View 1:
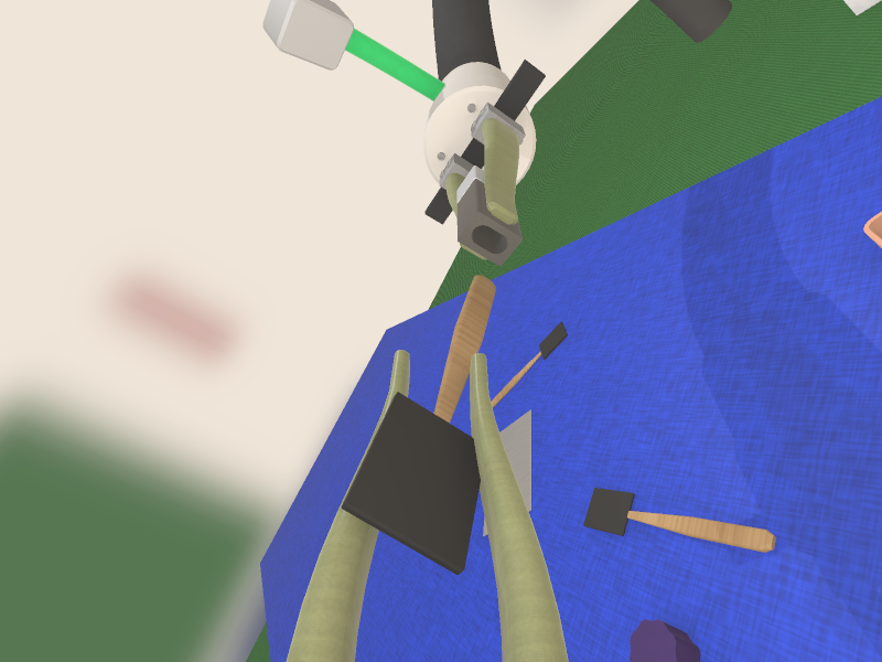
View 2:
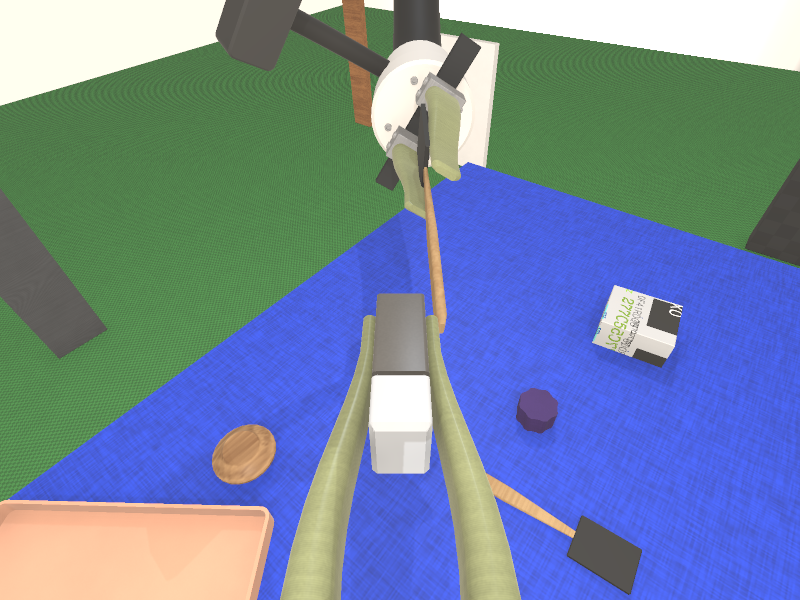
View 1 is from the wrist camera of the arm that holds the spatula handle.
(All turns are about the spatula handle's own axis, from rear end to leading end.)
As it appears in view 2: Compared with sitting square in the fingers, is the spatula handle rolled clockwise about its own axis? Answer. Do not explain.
No
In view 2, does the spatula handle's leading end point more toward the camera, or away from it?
Toward
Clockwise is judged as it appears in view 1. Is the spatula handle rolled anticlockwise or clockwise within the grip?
Clockwise
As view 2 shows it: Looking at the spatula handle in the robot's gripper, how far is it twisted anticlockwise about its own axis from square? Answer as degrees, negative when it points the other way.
+29
